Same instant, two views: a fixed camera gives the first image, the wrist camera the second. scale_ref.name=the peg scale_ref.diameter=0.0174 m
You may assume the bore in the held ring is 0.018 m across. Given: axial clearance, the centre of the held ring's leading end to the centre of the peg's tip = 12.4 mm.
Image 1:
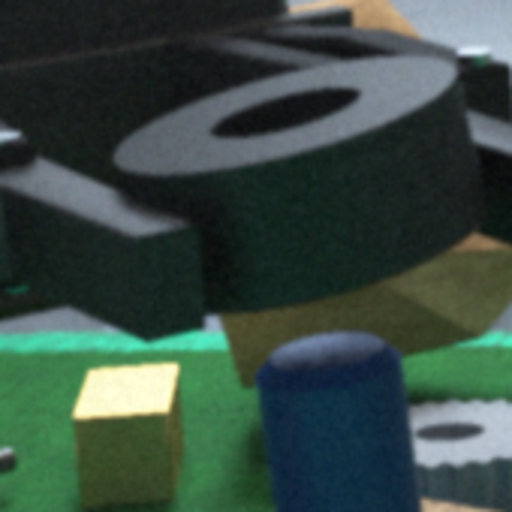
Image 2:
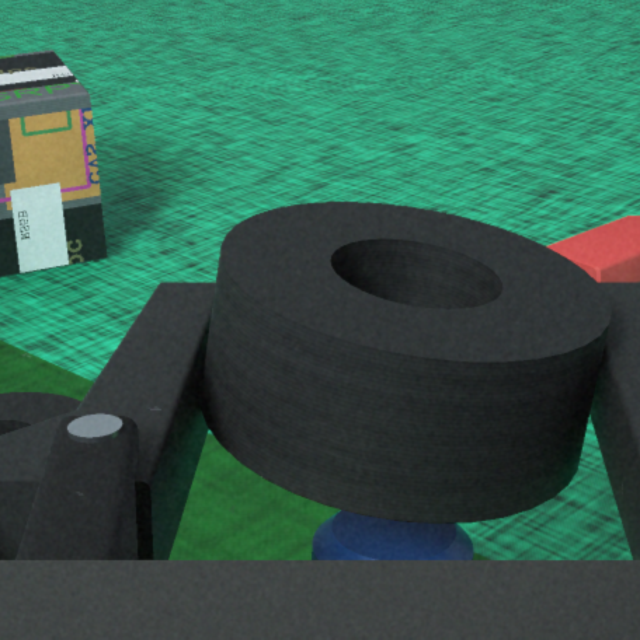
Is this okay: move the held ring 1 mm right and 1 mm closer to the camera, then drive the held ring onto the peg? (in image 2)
No. Tilt the held ring's rear end 6° left, pivoting on its leading end. Then make that move, and guide it straight on.
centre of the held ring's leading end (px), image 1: [321, 248]
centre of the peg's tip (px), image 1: [326, 351]
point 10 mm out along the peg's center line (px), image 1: [314, 269]
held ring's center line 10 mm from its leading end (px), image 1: [300, 168]
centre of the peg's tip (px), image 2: [394, 528]
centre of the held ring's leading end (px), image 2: [391, 418]
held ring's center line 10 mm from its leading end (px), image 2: [406, 332]
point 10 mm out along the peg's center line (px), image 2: [399, 442]
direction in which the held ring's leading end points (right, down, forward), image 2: [-0.16, 0.95, 0.25]
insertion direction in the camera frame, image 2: [-0.05, 0.97, 0.23]
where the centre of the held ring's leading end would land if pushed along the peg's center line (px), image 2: [385, 524]
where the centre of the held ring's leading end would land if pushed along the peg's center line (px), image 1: [336, 350]
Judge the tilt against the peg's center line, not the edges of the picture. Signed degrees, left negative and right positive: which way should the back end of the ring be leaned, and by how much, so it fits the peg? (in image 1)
+6°
